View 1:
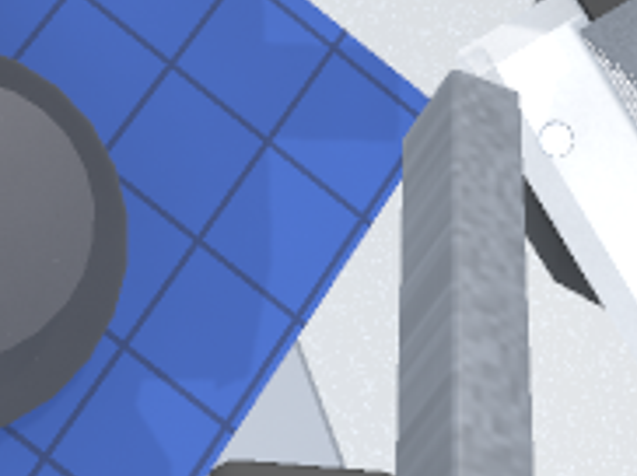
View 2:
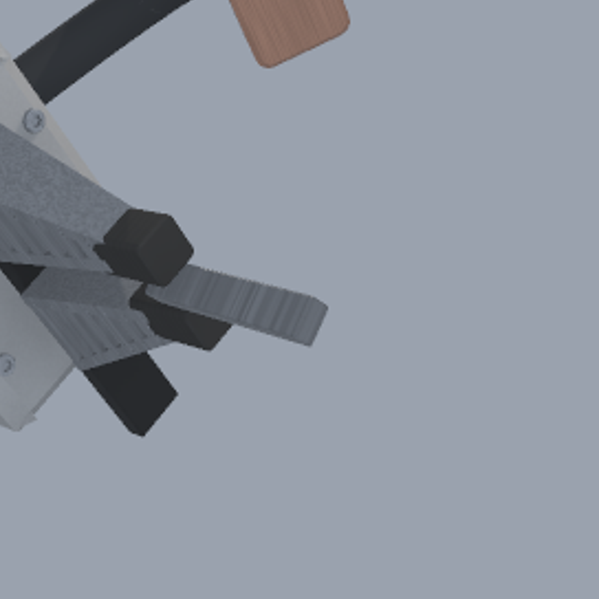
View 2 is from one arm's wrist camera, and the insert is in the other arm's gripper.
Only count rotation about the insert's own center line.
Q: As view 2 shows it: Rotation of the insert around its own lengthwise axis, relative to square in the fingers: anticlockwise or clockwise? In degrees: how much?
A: anticlockwise, 20°

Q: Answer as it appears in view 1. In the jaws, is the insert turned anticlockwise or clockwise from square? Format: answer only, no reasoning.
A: clockwise

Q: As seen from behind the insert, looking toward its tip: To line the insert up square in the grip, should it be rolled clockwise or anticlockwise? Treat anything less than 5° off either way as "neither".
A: anticlockwise

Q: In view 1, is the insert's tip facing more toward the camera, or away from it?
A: away
